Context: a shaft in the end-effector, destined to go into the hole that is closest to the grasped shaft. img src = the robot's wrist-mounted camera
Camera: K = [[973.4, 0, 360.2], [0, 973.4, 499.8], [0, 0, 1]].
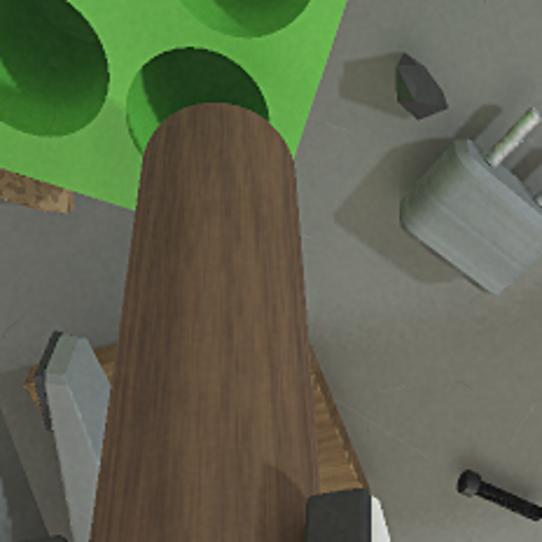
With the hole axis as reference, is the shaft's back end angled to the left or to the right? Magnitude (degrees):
Right, 5.3 degrees

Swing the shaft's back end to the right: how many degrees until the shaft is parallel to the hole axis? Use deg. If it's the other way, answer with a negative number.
-5.3

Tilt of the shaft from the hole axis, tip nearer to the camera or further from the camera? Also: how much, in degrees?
Nearer, 0.5 degrees

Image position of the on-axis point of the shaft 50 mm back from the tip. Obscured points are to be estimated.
[214, 345]

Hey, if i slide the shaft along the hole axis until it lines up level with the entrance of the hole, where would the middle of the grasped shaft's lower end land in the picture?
[230, 126]

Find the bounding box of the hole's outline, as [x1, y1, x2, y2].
[125, 47, 269, 188]

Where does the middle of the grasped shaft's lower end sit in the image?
[219, 177]

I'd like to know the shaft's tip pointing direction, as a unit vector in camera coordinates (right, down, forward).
[-0.08, -0.73, 0.68]

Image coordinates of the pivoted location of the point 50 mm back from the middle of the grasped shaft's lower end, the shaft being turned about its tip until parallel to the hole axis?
[184, 335]

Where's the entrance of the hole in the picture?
[198, 121]

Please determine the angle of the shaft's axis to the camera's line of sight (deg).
28.4 degrees
